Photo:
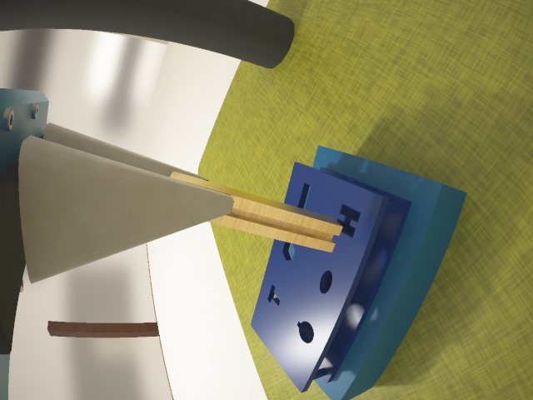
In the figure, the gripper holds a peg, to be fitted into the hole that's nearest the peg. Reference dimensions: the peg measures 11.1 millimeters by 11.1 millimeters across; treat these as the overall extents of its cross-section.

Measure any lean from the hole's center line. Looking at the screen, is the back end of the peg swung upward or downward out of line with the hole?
upward
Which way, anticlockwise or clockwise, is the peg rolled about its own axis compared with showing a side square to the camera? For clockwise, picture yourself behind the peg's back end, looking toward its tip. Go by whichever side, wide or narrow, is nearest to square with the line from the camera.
Clockwise
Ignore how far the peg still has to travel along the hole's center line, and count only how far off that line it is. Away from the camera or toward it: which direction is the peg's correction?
Away from the camera.
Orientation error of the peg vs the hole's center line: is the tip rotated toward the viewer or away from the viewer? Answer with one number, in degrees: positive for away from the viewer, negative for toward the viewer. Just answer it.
-14
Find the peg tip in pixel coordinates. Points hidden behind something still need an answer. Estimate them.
(331, 234)
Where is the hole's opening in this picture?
(347, 220)
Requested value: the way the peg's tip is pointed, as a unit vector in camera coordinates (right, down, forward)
[0.92, 0.27, 0.28]
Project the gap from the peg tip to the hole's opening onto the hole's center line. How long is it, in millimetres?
13.7 mm
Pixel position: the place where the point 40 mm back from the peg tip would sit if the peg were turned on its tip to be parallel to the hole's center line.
(241, 232)
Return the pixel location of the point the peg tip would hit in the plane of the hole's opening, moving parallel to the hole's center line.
(353, 234)
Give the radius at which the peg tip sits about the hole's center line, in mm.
7.3 mm
